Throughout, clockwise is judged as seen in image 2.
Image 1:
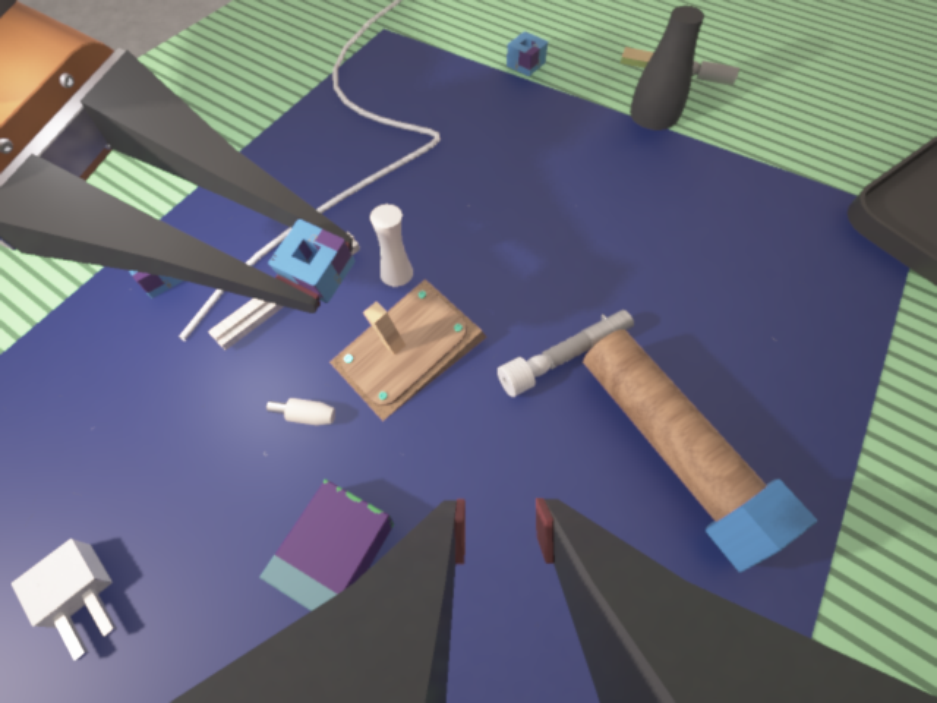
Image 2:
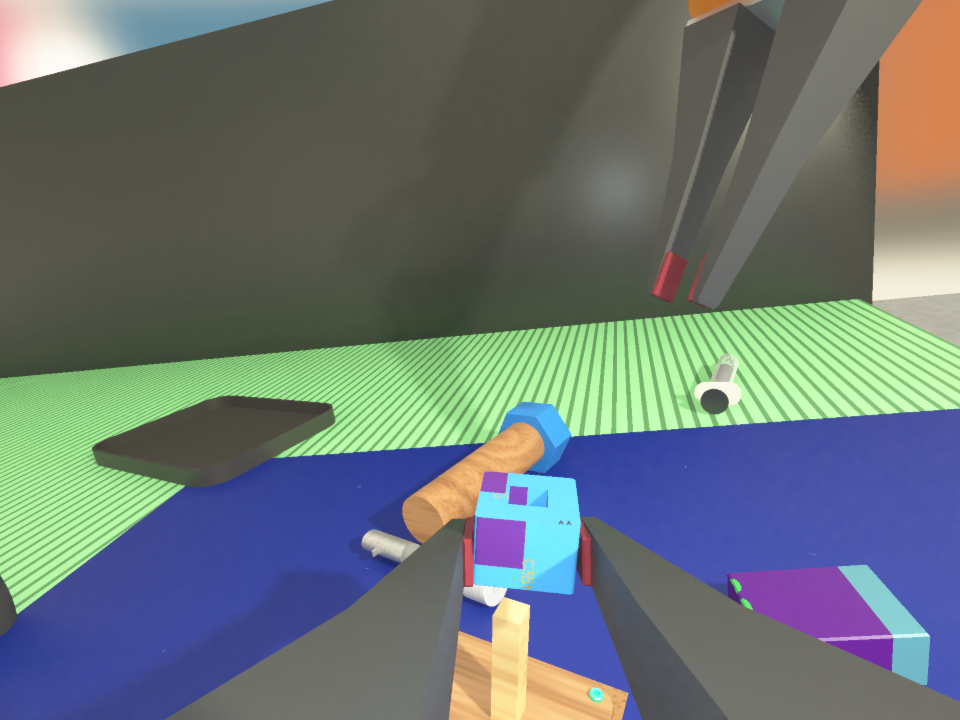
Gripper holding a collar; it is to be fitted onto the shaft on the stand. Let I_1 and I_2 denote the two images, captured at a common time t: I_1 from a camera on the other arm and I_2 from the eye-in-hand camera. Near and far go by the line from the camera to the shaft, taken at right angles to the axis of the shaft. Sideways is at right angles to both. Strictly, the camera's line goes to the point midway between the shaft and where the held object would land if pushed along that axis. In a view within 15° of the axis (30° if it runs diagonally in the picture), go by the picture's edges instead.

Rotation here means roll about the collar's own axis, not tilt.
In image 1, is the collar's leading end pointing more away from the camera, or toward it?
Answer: away
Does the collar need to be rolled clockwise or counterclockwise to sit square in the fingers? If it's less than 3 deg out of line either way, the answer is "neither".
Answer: counterclockwise
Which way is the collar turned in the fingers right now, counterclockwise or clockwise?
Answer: clockwise
